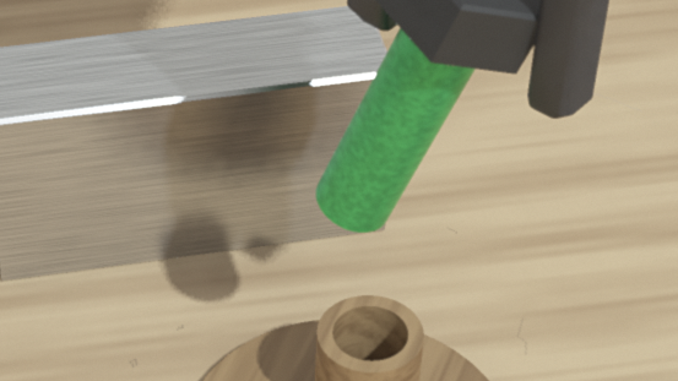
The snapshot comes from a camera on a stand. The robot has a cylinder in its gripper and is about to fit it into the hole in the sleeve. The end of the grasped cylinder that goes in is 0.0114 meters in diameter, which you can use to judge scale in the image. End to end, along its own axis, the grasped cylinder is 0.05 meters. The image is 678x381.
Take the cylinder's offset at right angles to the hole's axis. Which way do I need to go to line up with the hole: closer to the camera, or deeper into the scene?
Closer to the camera.
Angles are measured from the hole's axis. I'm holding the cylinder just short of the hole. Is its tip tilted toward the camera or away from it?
Away from the camera.
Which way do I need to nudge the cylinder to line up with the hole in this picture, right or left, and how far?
Right, 4 mm
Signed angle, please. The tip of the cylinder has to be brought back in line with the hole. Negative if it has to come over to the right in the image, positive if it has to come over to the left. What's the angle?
-18°
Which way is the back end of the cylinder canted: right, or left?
It's canted right.
